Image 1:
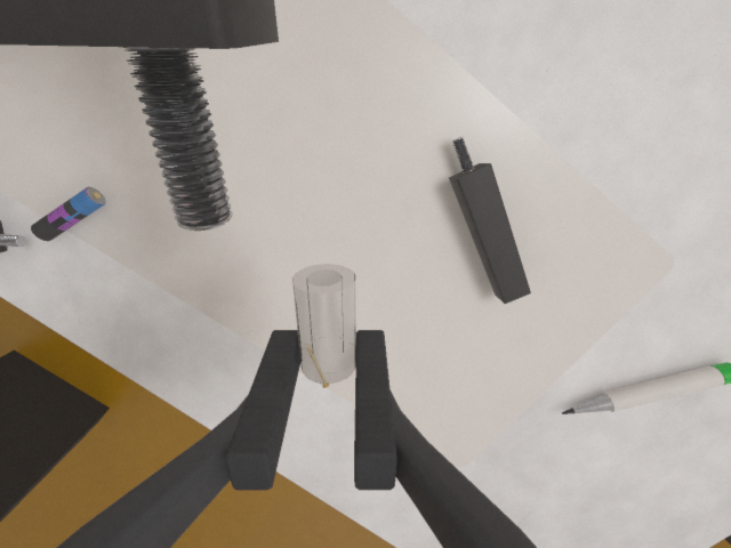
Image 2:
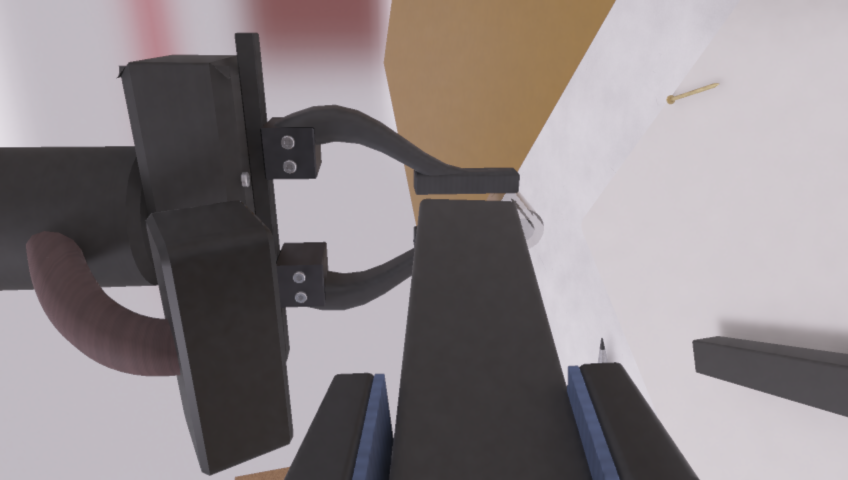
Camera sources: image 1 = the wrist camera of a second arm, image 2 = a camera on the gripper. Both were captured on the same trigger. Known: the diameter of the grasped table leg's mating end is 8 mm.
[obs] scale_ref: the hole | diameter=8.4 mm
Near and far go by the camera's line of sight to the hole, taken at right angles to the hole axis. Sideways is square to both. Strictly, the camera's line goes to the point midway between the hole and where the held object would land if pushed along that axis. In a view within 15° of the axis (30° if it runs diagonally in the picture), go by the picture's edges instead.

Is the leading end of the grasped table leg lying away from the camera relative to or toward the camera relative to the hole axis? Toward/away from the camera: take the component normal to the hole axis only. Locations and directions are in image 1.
toward

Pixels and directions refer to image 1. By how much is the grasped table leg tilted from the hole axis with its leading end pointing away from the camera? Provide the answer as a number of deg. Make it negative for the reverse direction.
+7
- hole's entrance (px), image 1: [324, 277]
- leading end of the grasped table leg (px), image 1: [205, 219]
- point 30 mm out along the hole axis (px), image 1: [317, 144]
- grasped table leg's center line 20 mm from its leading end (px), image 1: [165, 63]
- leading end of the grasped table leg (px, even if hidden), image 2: [463, 213]
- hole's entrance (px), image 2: [522, 230]
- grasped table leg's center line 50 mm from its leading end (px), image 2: [469, 301]
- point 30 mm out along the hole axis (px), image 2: [548, 268]
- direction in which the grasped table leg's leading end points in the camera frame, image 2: [0.05, -0.40, 0.92]
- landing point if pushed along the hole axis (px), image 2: [453, 189]
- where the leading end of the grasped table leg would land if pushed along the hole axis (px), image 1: [231, 340]
